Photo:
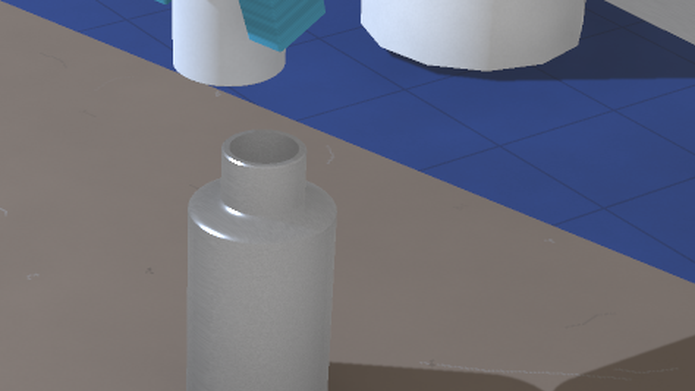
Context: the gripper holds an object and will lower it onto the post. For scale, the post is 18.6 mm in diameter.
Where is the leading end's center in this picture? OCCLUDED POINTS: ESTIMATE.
[229, 62]

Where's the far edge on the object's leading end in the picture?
[230, 38]

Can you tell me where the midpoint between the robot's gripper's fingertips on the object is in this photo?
[229, 1]

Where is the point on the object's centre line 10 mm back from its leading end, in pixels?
[229, 19]

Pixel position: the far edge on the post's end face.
[264, 128]

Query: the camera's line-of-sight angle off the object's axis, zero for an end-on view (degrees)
64.4

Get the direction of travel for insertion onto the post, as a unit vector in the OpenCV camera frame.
[-0.02, 0.83, 0.55]

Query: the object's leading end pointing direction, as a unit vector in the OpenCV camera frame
[0.00, 0.82, 0.57]

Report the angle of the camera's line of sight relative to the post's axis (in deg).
63.2

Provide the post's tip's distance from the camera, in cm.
46.5 cm

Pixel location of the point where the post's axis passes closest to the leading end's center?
[266, 79]

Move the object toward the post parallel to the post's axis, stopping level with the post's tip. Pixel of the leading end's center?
[227, 129]

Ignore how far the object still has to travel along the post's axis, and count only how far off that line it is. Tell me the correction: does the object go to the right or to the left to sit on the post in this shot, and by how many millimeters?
To the right, 8.1 millimeters

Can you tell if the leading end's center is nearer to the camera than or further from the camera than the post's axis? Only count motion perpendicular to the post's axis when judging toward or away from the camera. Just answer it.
further

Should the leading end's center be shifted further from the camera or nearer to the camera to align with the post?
nearer
